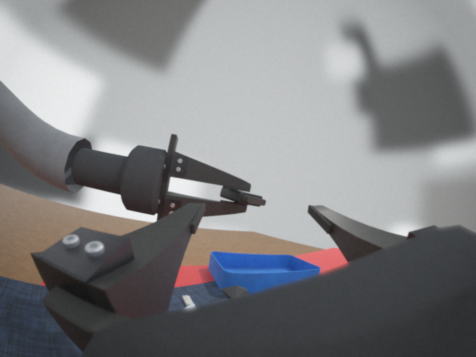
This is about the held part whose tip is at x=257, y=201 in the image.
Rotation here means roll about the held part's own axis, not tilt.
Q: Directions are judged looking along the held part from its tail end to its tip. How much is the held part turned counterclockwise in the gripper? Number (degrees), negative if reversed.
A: +4
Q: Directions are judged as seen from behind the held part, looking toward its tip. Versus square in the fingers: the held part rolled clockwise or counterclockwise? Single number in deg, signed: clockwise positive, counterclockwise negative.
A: -4
